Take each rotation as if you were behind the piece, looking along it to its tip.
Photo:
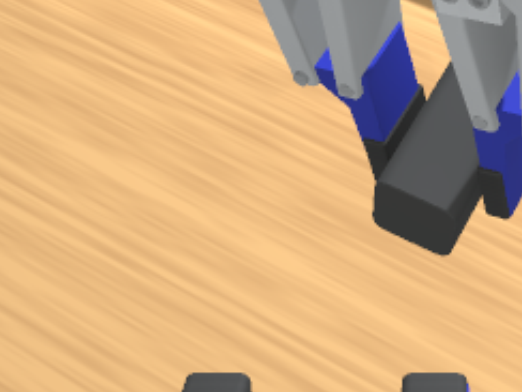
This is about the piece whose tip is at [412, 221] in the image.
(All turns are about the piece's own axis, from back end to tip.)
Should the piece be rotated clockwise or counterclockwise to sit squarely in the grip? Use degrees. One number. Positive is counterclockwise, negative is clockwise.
-16.8
